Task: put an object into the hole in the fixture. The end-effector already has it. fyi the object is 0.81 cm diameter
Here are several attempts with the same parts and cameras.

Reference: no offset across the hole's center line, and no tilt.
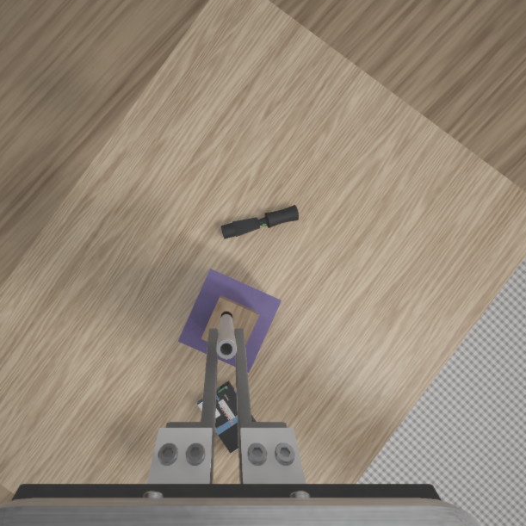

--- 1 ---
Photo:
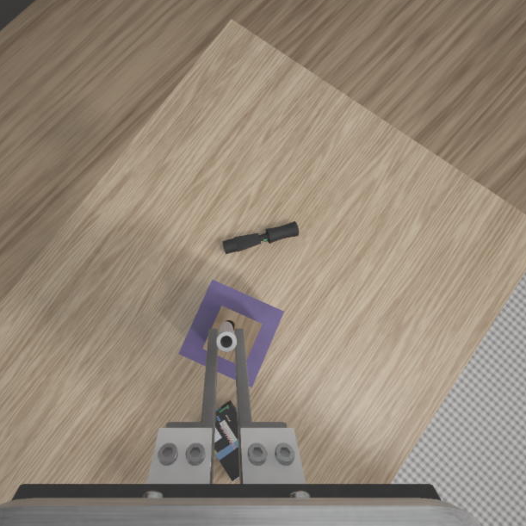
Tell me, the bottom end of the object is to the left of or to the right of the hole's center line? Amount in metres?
Left, 0.0016 m
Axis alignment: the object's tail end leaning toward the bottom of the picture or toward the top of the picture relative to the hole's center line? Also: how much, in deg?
0°
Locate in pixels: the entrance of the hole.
(228, 326)
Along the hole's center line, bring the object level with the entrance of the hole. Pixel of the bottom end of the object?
(226, 326)
